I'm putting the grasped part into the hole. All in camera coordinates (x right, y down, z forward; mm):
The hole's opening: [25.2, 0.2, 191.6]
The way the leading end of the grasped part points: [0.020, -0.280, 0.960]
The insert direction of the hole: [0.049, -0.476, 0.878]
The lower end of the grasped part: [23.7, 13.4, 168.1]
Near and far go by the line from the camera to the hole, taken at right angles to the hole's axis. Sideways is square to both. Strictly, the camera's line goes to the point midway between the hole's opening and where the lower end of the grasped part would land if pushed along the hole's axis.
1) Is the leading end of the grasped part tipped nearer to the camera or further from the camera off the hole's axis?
further
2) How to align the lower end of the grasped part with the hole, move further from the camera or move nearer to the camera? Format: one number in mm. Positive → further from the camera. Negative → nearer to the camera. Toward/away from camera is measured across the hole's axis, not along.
0
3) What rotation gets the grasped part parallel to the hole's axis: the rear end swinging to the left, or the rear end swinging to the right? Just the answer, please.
left
